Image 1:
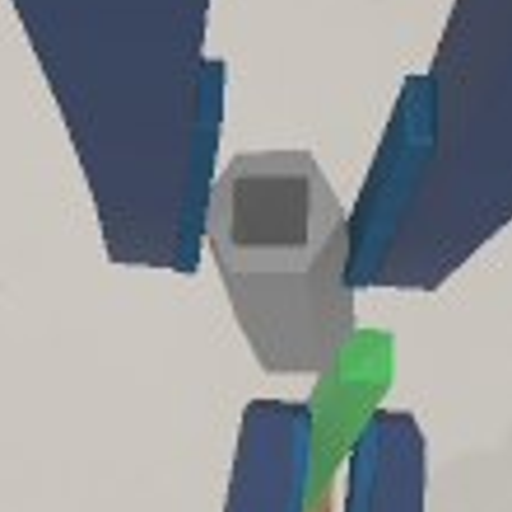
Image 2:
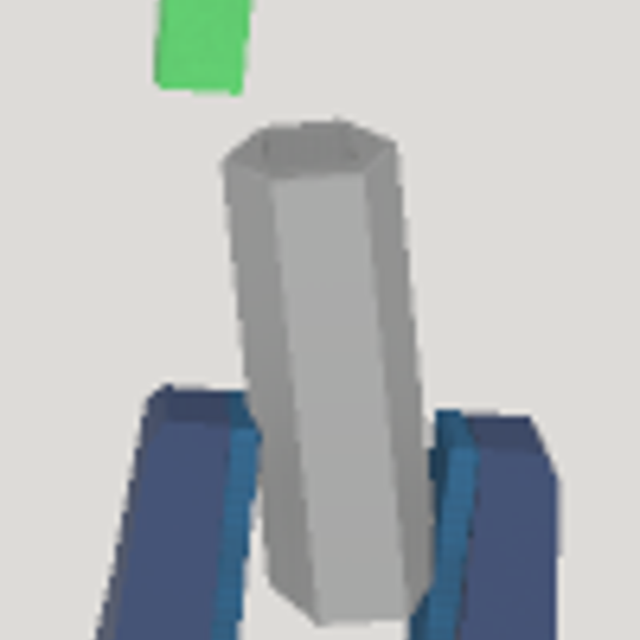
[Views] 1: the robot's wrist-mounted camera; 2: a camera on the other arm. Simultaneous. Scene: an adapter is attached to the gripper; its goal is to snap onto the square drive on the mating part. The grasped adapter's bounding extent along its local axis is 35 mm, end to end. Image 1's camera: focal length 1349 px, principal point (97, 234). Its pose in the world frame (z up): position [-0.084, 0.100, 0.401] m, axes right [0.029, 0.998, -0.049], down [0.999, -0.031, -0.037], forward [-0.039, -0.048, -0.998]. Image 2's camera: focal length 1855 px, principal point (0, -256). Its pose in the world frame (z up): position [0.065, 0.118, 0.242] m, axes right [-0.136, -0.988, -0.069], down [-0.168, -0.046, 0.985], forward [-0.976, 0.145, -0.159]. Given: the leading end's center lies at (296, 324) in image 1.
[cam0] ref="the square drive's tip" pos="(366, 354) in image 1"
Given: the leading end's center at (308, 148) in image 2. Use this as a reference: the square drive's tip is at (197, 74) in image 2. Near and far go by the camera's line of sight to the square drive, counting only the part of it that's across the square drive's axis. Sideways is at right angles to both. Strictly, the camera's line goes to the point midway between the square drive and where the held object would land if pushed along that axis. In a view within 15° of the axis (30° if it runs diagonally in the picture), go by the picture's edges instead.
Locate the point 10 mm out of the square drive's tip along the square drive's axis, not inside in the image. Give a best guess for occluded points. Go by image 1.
(383, 324)
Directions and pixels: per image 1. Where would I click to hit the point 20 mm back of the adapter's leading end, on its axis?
(282, 266)
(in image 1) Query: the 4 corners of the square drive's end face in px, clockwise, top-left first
(339, 326), (394, 331), (394, 383), (338, 378)
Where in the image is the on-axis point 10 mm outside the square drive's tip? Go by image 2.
(185, 198)
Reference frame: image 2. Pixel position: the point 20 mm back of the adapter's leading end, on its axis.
(334, 397)
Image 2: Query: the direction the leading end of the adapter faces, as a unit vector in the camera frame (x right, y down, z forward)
[-0.12, -0.98, -0.14]
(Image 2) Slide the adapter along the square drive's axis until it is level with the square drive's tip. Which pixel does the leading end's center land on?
(316, 79)
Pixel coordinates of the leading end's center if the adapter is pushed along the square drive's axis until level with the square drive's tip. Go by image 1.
(290, 341)
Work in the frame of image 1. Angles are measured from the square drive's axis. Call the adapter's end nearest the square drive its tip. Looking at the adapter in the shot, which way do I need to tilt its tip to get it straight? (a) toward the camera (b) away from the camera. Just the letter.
a
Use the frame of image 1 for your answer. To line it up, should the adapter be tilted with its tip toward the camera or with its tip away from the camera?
Tilt it 8° with its tip toward the camera.
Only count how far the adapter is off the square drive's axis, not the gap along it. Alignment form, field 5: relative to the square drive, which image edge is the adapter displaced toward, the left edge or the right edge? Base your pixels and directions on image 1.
Left edge
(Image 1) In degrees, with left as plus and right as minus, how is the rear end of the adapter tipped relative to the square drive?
+9°
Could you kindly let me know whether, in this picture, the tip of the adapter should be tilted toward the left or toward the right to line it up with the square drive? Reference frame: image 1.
The tip should be tilted toward the left.
